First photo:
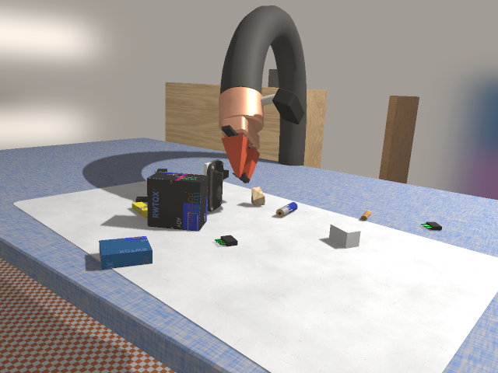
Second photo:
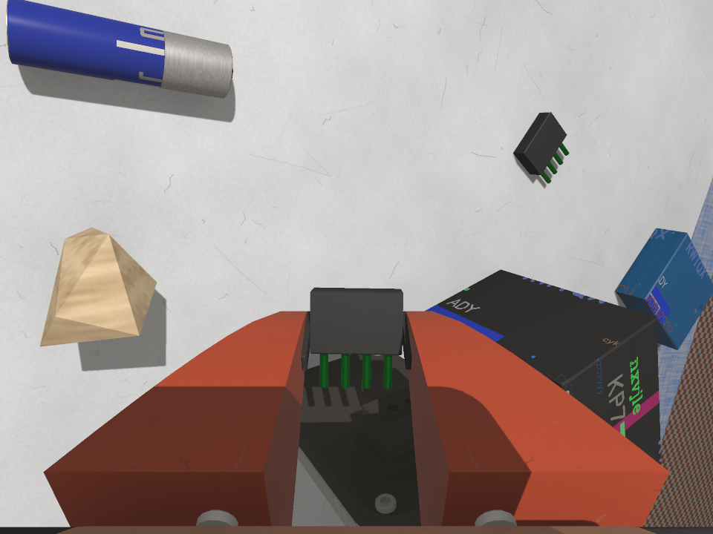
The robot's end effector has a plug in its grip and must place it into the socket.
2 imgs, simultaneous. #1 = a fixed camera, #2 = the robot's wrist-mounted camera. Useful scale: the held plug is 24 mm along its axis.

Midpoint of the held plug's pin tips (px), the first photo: [234, 174]
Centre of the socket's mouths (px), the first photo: [225, 175]
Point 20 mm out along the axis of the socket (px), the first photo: [237, 176]
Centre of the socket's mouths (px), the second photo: [417, 396]
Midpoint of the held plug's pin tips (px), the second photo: [355, 387]
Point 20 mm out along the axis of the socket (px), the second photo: [413, 325]
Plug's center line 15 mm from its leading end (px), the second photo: [356, 325]
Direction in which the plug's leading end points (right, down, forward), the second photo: [-0.01, 1.00, 0.08]
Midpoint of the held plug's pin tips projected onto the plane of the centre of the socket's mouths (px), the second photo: [358, 416]
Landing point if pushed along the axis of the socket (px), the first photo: [229, 174]
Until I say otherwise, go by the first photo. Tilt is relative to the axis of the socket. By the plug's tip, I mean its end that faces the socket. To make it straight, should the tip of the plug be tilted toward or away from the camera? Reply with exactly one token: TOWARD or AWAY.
TOWARD
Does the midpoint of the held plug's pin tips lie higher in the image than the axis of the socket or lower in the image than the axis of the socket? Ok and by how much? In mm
2.5 mm higher
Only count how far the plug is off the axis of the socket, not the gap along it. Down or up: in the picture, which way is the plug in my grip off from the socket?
up
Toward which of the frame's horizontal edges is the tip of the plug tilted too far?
Toward the top edge
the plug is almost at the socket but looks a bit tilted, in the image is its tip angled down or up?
its tip is angled up.
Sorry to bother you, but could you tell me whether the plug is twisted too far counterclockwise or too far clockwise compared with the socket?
Clockwise
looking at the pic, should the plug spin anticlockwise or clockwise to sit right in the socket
anticlockwise
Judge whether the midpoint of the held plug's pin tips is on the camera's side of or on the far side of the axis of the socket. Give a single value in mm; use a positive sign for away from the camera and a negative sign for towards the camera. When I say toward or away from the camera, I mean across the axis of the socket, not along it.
16.5
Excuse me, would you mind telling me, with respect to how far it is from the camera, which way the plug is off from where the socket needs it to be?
Too far from the camera
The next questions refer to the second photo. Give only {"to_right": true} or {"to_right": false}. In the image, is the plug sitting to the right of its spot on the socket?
{"to_right": false}
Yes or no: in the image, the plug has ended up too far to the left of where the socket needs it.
Yes
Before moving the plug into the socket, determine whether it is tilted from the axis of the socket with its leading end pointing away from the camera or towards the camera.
Towards
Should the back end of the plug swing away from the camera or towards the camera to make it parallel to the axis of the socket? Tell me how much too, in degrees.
12.7° towards
